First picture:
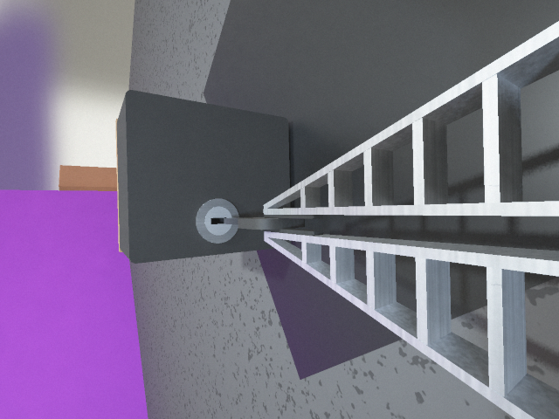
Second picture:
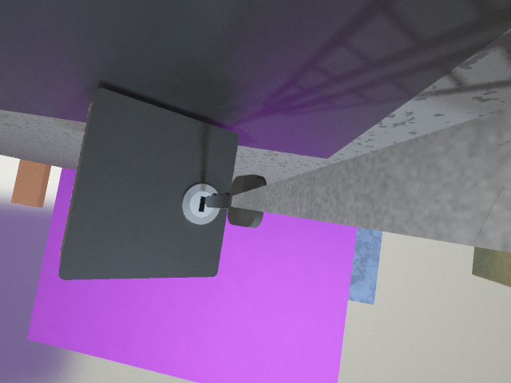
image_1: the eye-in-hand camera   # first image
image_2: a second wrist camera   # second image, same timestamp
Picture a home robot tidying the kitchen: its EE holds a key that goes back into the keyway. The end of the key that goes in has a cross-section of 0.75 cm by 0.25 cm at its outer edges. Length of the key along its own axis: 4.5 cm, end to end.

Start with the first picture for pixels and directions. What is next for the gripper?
Tilt the key's rear end 2 deg nearer to the camera, pivoting on its tip. Shift the key 2.6 mm nearer to the camera. Then push it straight in.
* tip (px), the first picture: (228, 220)
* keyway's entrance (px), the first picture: (218, 220)
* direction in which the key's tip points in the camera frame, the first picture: [-0.58, 0.01, 0.82]
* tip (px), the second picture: (207, 199)
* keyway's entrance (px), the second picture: (202, 204)
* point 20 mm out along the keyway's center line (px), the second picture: (220, 207)
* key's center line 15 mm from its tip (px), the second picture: (221, 200)
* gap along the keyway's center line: 5.5 mm
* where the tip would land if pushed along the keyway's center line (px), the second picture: (203, 199)
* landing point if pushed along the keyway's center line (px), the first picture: (224, 220)
